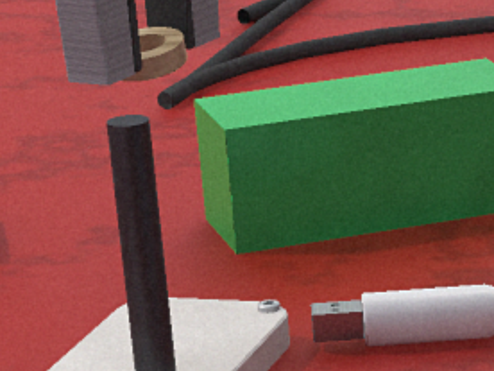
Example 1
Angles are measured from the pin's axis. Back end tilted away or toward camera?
toward
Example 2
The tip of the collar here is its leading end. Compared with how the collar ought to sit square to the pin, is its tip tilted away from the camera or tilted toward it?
Away from the camera
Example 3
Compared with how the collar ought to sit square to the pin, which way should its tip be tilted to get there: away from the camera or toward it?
Toward it
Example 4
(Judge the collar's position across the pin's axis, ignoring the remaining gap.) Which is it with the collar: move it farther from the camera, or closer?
Move it farther from the camera, 12.5 mm.
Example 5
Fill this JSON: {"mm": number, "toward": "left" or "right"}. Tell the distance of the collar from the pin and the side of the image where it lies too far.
{"mm": 5.2, "toward": "right"}
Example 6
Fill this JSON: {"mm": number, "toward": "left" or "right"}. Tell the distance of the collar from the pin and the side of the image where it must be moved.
{"mm": 5.2, "toward": "left"}
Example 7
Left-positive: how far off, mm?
-5.2 mm
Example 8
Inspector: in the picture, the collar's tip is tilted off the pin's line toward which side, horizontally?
Right
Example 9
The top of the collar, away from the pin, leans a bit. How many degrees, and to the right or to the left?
5.7° to the left
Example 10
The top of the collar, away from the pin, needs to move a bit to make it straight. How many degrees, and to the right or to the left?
5.7° to the right
